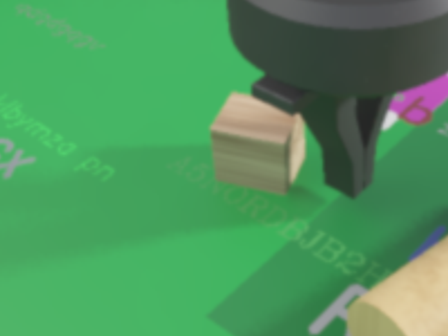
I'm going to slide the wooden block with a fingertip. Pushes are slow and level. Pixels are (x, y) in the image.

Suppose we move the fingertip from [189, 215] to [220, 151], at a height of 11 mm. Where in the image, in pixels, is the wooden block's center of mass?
[259, 143]

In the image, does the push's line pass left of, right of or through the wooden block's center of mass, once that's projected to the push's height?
Left of it

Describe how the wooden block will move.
It slides, and turns clockwise by about 35° (seen from above).
